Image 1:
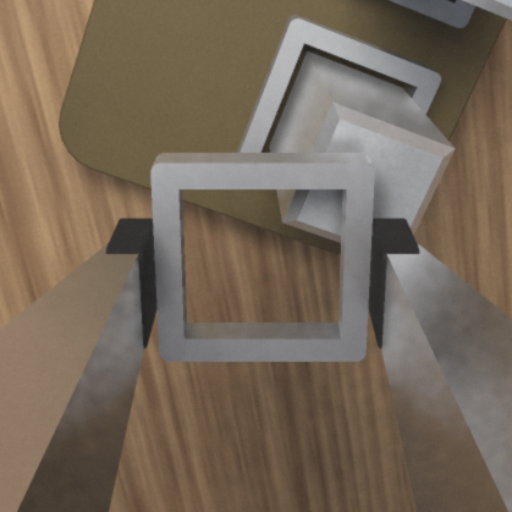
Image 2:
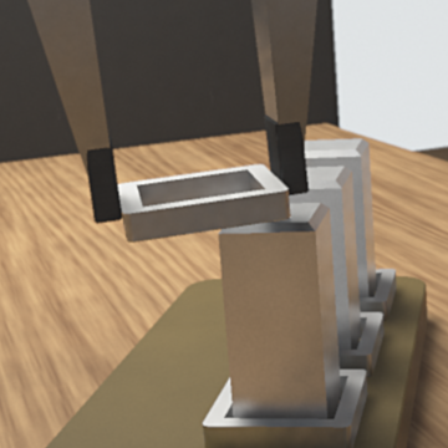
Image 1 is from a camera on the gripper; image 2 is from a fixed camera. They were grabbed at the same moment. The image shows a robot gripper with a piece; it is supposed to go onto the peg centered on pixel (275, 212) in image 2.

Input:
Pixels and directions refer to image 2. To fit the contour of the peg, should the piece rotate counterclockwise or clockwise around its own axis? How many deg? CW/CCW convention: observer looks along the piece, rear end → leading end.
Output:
21 degrees clockwise

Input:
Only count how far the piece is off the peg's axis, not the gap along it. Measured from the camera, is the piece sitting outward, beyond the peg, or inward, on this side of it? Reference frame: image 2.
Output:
Inward

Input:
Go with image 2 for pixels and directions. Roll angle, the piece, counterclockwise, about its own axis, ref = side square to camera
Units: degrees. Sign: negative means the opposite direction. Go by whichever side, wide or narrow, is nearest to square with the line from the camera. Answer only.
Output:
5

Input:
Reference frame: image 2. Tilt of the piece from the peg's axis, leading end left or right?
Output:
right
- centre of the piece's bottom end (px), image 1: [262, 252]
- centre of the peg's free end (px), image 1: [369, 189]
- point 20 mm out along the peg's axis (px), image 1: [387, 228]
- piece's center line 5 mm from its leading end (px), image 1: [262, 263]
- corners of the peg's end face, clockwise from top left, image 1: [339, 119], [443, 157], [396, 255], [296, 220]
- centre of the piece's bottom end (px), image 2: [201, 214]
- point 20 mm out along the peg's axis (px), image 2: [269, 135]
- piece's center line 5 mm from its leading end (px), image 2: [199, 194]
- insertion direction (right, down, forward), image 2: [0.06, 0.98, 0.20]
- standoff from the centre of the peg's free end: 0.004 m
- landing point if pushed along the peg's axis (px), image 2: [203, 230]
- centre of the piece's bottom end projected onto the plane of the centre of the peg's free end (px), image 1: [261, 244]

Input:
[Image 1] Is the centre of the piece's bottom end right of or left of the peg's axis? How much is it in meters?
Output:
0.022 m left

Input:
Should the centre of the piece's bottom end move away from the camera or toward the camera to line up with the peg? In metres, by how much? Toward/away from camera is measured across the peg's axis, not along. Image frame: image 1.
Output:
0.005 m toward
